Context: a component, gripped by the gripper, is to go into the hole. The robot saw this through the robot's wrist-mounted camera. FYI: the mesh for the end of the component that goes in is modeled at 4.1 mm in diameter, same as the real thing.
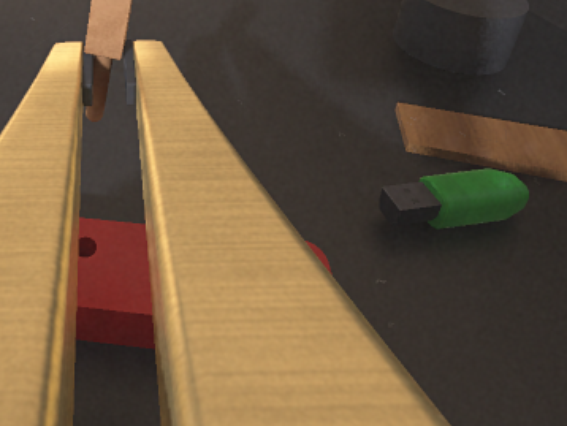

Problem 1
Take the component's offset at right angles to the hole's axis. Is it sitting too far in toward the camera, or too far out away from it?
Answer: Too far out away from it

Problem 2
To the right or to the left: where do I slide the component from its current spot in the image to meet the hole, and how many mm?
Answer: To the left, 2.1 mm

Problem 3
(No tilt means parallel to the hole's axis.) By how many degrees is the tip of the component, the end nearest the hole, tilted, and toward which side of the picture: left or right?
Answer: 7° to the left

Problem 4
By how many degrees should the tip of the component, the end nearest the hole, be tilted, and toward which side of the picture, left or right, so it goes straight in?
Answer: 7° to the right
